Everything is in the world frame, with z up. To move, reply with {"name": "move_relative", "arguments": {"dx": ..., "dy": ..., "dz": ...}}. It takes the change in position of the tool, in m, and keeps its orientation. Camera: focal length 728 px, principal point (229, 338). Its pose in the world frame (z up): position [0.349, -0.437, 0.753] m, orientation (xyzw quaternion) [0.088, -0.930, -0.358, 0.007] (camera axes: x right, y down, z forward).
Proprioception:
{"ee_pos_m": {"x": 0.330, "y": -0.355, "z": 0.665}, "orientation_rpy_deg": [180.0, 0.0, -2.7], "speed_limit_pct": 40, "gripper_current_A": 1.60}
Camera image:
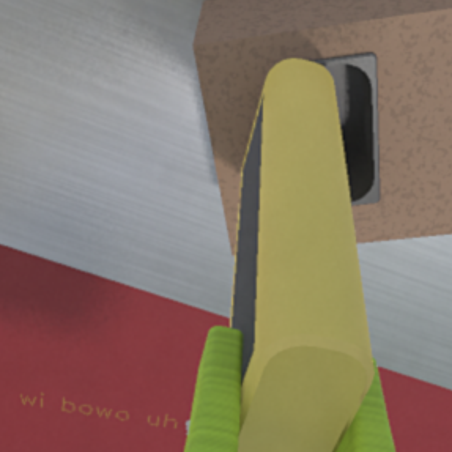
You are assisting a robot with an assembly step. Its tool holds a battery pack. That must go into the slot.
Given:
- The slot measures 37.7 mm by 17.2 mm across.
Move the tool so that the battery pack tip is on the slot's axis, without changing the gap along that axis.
{"name": "move_relative", "arguments": {"dx": -0.014, "dy": 0.001, "dz": 0.000}}
